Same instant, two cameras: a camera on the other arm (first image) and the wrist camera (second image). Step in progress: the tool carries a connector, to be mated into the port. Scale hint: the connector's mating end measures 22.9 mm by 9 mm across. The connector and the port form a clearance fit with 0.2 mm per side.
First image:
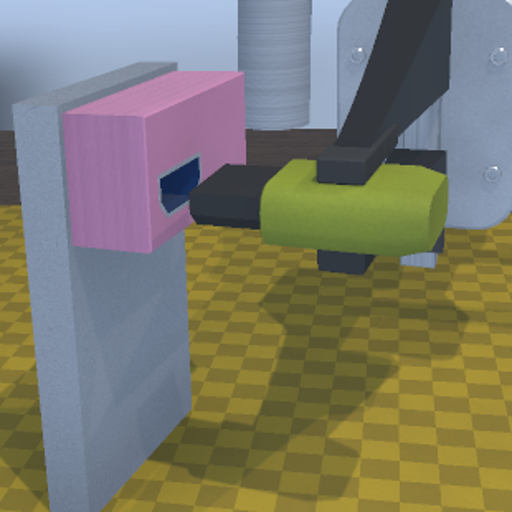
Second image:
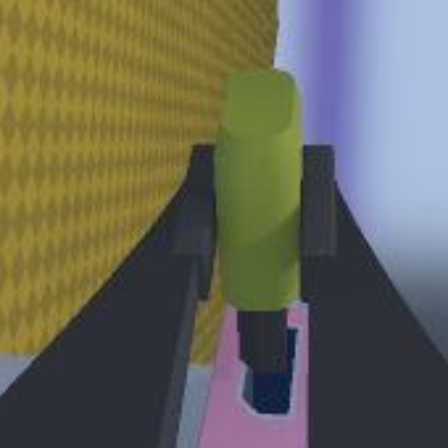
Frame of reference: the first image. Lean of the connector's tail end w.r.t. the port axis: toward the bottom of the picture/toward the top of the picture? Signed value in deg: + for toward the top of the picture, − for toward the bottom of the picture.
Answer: 0
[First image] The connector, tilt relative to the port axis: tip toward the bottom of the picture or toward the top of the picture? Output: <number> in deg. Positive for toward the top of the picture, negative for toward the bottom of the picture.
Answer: 0
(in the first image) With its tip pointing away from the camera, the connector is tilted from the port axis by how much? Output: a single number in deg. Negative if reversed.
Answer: 0
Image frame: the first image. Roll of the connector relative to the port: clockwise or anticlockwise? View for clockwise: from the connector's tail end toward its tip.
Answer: Anticlockwise
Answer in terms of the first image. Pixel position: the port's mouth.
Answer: [181, 186]
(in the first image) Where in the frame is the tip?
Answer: [208, 195]
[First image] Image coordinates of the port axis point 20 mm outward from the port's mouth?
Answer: [259, 191]
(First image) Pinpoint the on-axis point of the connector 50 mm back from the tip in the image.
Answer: [423, 211]
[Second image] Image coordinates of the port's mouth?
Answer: [270, 368]
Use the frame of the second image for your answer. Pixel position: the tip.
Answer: [264, 330]
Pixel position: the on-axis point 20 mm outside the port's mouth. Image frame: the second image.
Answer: [268, 292]
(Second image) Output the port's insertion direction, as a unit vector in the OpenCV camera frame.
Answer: [-0.01, 0.87, 0.49]
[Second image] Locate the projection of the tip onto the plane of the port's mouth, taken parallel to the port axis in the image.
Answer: [265, 359]
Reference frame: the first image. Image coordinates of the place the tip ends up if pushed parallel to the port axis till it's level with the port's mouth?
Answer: [177, 193]
